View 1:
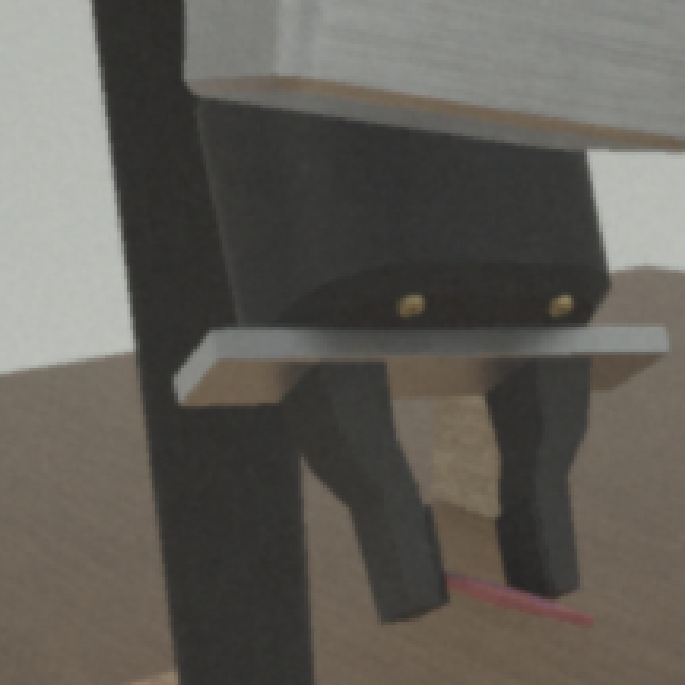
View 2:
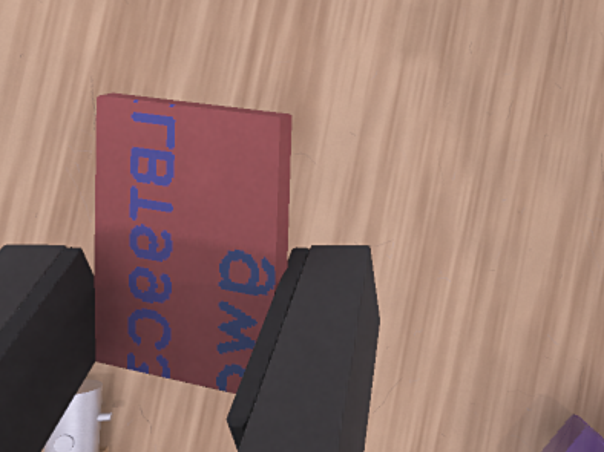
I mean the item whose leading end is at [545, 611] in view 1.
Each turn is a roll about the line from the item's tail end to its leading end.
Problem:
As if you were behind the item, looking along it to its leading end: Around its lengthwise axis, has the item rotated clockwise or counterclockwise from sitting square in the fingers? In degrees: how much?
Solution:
15.9 degrees counterclockwise
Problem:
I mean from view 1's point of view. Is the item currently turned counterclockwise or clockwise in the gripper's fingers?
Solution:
Clockwise
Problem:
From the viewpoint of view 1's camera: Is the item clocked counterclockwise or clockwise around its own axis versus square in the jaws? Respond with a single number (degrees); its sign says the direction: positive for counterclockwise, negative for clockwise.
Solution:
-15.9
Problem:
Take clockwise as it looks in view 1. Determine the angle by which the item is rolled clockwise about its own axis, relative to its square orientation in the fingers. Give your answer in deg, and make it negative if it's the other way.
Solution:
15.9
